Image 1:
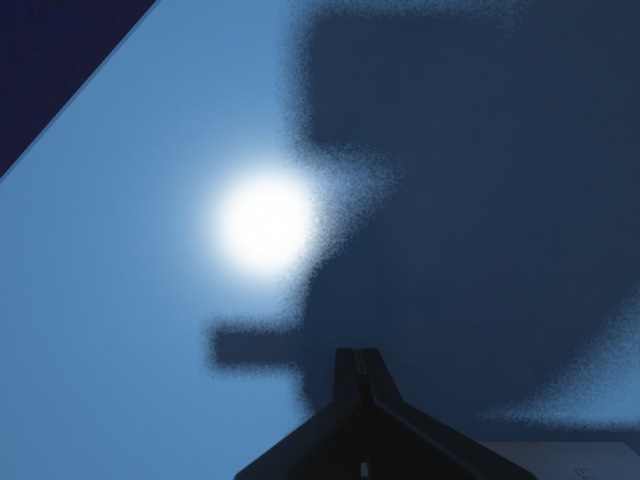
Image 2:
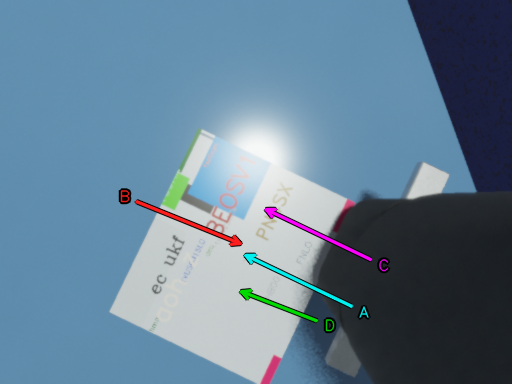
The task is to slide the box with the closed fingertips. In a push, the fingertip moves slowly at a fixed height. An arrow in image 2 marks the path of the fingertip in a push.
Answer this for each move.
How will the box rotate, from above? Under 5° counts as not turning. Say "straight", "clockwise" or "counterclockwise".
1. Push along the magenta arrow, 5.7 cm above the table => counterclockwise
